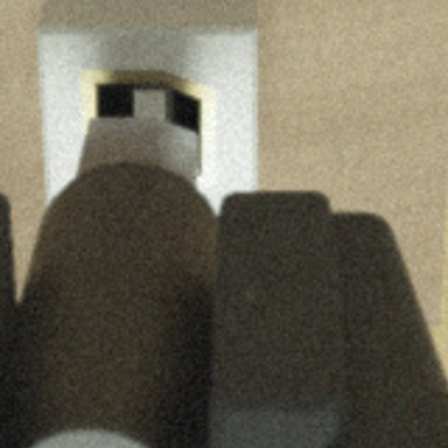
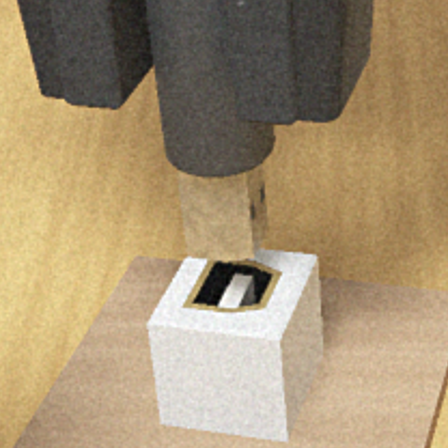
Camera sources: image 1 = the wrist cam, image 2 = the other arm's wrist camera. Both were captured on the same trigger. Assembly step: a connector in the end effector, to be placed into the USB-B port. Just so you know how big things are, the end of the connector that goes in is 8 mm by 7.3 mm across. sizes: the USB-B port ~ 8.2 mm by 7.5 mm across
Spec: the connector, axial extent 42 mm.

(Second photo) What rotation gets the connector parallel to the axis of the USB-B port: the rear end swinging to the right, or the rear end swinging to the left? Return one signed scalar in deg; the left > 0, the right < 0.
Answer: -1
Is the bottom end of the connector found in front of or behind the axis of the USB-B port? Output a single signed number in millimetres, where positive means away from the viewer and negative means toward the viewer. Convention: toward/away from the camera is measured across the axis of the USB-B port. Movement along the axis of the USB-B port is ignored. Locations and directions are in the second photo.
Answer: 0.0
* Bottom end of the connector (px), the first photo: (144, 170)
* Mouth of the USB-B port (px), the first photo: (149, 137)
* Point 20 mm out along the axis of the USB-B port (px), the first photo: (133, 260)
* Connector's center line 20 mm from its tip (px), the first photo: (123, 303)
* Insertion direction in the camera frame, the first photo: [0.00, -0.50, 0.87]
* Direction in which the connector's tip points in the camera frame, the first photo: [0.01, -0.49, 0.87]
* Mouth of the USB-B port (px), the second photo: (235, 285)
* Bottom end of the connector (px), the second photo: (230, 242)
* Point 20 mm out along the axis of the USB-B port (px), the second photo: (220, 135)
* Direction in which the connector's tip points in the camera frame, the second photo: [0.04, 0.87, 0.49]
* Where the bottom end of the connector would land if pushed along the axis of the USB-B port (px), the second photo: (234, 285)
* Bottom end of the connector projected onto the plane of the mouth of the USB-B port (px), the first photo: (149, 137)
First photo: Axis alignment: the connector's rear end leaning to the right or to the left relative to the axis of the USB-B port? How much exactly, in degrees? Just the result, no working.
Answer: 1° left
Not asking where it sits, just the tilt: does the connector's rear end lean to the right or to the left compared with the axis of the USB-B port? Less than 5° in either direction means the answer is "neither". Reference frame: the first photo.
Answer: neither
